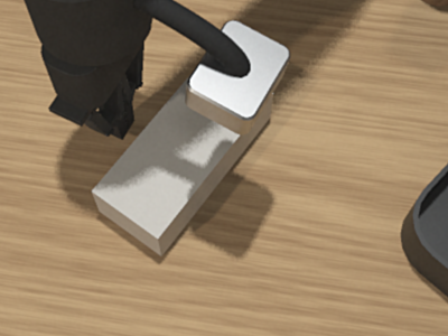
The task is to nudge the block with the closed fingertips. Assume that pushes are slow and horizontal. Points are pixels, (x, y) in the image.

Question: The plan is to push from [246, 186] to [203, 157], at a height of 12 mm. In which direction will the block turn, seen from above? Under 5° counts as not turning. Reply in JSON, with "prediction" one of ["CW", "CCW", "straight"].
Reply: {"prediction": "CCW"}
